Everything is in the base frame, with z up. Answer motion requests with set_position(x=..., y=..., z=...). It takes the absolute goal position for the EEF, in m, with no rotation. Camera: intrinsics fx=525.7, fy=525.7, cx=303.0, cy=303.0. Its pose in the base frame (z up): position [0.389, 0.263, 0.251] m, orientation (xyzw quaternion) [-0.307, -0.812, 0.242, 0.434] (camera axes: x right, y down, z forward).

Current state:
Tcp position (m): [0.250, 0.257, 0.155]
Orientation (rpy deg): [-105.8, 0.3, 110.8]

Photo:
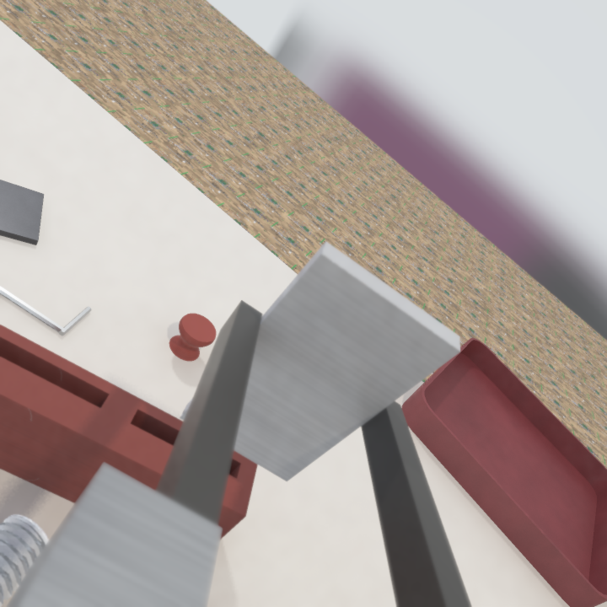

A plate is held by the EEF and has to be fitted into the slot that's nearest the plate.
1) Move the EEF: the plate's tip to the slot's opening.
set_position(x=0.247, y=0.243, z=0.131)
